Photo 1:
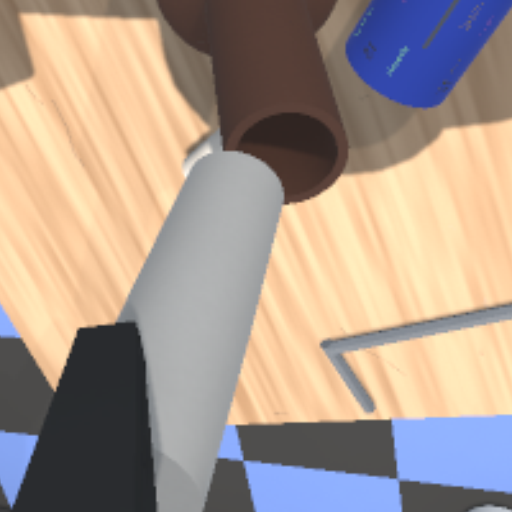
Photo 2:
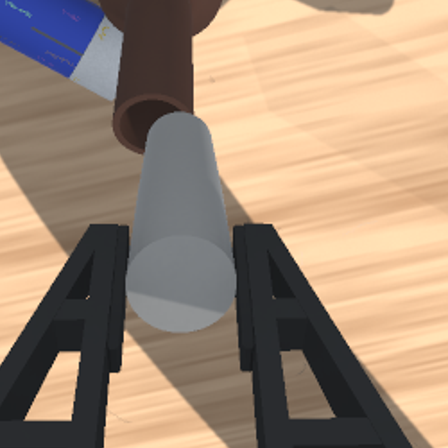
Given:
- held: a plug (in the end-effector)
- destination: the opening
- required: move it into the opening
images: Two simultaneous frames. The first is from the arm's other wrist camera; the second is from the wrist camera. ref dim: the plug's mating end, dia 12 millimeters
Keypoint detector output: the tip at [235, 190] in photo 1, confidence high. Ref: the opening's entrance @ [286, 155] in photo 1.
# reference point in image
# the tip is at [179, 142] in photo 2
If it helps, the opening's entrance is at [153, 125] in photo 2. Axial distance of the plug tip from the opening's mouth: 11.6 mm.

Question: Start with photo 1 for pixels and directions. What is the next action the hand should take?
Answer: Tilt the plug's tail end 18° to the right, pivoting on its tip. Shift the plug 6.5 mm to the right and 5.1 mm away from the viewer. Then slide it straight in.
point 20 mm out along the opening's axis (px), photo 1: [310, 267]
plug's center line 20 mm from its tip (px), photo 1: [186, 322]
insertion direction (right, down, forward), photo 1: [-0.02, -0.54, 0.84]
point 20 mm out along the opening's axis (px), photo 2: [148, 208]
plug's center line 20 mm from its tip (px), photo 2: [180, 203]
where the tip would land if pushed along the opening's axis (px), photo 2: [179, 97]
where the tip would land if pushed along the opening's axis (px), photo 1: [226, 130]
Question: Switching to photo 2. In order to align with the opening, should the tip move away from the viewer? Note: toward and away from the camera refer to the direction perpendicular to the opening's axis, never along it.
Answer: yes
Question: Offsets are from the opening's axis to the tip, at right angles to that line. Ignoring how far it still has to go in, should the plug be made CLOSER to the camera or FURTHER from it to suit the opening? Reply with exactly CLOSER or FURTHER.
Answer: FURTHER
